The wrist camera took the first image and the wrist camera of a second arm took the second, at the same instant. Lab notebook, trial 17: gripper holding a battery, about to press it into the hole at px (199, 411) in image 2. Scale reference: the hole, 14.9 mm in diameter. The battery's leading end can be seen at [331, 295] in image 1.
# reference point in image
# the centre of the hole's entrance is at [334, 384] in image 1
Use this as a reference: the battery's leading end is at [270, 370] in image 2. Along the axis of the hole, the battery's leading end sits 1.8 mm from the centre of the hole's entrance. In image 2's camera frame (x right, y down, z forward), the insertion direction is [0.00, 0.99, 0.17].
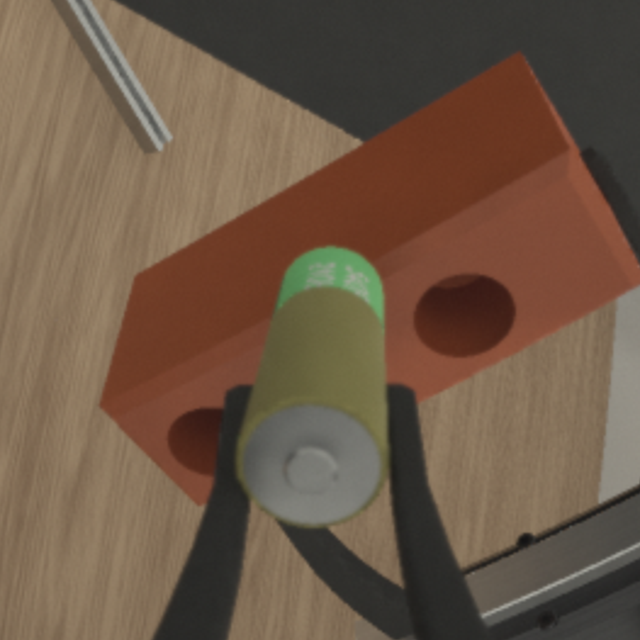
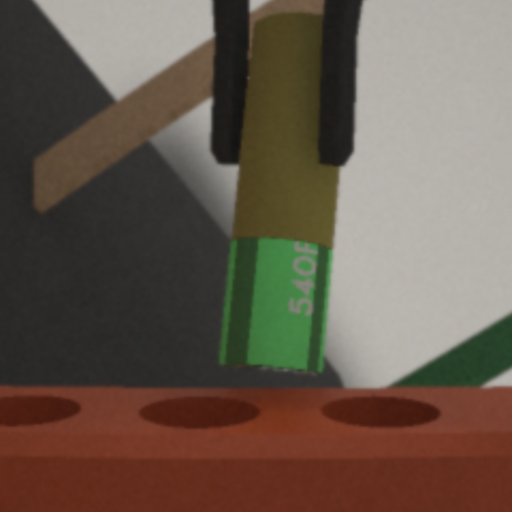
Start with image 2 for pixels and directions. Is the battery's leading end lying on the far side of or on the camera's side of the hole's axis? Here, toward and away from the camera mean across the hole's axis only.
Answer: far side
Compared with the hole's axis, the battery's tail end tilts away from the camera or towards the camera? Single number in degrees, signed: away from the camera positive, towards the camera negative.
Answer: 14
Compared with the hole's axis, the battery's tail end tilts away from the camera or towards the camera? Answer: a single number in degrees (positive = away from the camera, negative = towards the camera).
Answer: 14
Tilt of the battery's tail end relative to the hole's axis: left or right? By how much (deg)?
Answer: right, 6 degrees
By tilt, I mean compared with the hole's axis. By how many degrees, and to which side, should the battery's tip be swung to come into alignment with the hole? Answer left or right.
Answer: 6 degrees, right
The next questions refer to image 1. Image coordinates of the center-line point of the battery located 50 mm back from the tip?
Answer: [311, 466]
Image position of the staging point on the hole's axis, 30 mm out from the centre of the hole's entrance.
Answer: [338, 529]
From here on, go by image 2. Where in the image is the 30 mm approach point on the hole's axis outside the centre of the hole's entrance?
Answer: [197, 163]
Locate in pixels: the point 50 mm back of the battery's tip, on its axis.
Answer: [301, 30]
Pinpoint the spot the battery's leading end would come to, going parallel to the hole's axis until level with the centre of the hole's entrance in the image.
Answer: [270, 383]
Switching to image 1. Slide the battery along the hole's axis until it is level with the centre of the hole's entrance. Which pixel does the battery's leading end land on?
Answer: [331, 288]
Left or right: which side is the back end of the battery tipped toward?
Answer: Left
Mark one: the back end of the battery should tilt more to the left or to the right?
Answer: right
